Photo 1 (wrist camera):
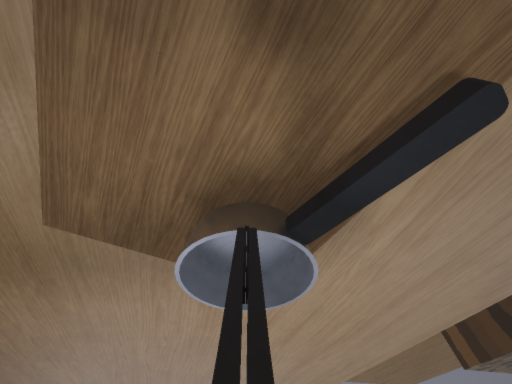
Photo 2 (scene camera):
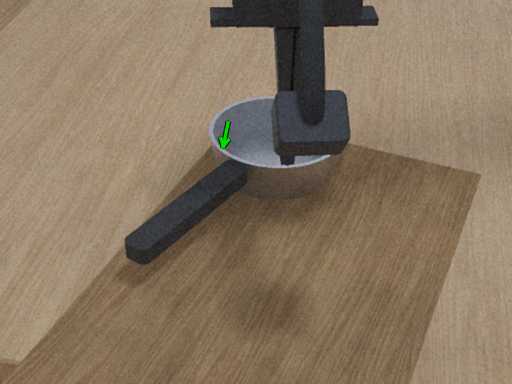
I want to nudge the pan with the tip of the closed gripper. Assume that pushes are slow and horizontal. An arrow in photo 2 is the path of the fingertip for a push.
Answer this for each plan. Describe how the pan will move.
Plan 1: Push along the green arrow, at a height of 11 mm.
It slides, and turns counterclockwise by about 20° (seen from above).
